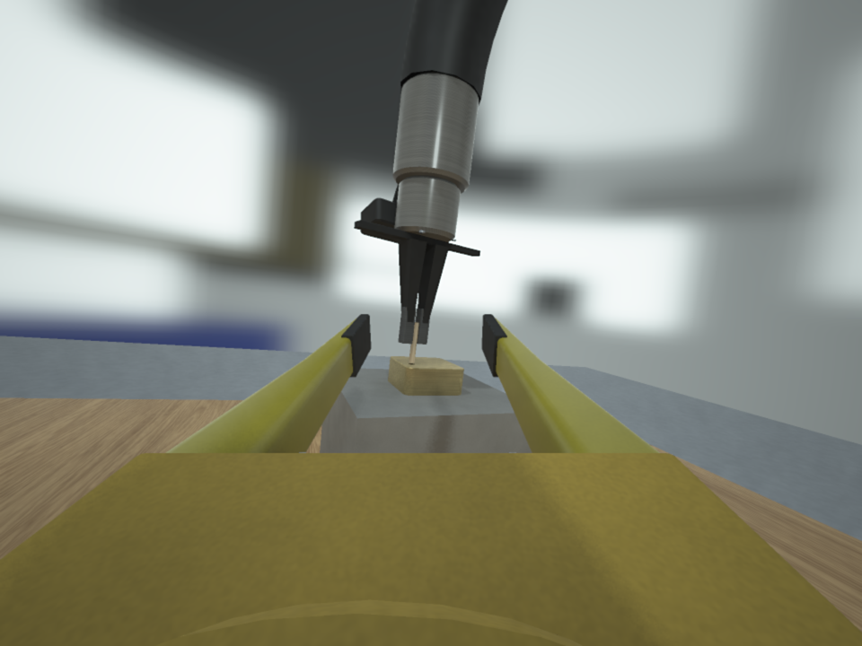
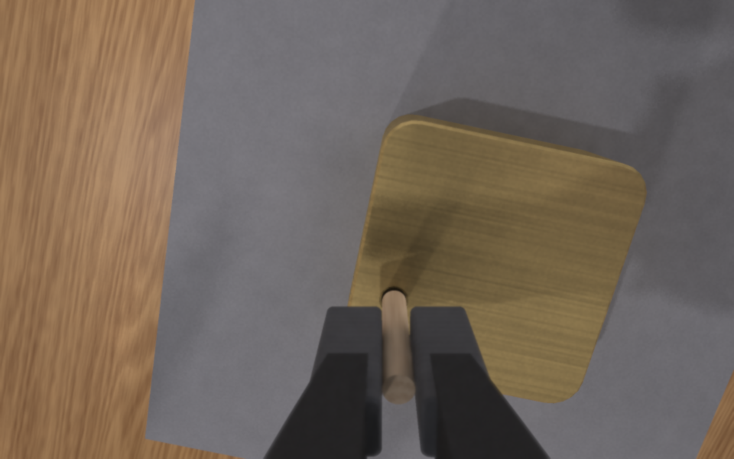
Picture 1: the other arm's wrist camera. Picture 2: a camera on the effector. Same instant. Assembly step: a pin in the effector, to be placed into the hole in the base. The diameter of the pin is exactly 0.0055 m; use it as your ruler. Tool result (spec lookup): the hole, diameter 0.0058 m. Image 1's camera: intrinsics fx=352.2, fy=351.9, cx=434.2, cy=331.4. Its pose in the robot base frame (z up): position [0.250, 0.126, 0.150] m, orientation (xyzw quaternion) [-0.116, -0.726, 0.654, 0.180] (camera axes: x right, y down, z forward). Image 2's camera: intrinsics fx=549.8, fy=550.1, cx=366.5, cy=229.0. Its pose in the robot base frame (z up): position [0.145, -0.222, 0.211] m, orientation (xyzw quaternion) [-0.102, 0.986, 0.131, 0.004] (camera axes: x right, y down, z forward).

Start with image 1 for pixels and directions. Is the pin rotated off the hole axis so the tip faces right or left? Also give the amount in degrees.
0°
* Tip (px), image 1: (411, 362)
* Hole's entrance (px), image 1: (411, 363)
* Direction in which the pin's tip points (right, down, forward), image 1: [-0.12, 0.99, 0.08]
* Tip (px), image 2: (394, 301)
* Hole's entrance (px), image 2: (393, 299)
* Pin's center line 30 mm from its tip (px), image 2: (397, 367)
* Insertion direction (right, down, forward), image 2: [0.03, -0.26, 0.97]
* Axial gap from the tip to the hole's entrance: 1.4 mm
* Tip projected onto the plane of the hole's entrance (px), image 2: (394, 299)
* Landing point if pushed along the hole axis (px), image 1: (411, 363)
